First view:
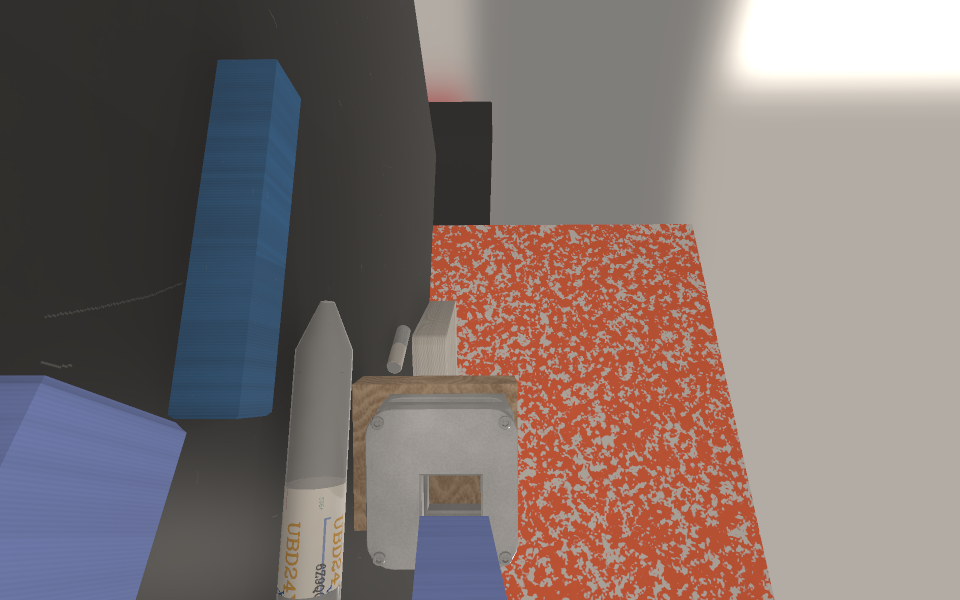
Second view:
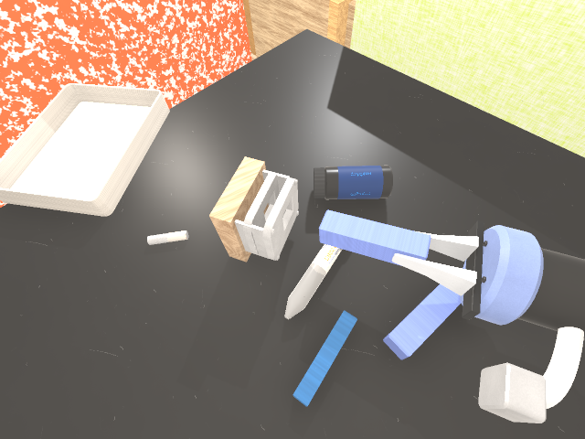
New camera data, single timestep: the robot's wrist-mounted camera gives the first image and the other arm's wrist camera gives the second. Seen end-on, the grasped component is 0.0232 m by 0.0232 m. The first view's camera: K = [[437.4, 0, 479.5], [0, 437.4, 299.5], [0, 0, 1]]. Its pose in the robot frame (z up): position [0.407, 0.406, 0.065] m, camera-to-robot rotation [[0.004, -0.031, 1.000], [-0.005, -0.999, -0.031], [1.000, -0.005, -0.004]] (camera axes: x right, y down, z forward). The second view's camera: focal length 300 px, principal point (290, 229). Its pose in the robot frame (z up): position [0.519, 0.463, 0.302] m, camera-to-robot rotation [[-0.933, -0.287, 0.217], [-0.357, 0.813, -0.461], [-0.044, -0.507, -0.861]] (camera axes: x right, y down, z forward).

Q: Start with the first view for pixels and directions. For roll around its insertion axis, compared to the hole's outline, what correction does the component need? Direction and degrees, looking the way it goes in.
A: Counterclockwise 3°
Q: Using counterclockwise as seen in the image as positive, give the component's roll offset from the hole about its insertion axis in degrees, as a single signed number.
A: -3
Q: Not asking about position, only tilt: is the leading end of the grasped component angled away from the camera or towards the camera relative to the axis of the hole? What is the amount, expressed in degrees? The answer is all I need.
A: Away, 2 degrees
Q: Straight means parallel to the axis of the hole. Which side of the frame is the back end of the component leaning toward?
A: Right
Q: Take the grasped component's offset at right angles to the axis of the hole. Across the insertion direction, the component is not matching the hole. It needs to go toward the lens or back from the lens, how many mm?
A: Back from the lens, 4.7 mm.
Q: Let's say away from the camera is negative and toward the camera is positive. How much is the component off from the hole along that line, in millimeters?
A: +4.7 mm
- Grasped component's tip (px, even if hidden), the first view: (452, 548)
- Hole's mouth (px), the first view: (451, 505)
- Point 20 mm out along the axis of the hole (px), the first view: (447, 532)
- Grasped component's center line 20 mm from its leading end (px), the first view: (454, 587)
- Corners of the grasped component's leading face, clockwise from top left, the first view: (423, 517), (484, 517), (481, 578), (420, 579)
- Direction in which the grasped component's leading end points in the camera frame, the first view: [-0.09, -0.01, 1.00]
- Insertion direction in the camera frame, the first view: [0.00, -0.03, 1.00]
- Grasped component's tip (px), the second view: (322, 226)
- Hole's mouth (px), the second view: (288, 213)
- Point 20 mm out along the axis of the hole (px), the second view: (307, 219)
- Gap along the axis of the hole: 37.2 mm
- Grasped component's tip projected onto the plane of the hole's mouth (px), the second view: (286, 215)
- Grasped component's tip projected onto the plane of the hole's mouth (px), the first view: (458, 495)
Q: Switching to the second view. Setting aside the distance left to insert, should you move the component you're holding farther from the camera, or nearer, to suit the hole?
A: Farther
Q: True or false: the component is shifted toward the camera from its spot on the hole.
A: True
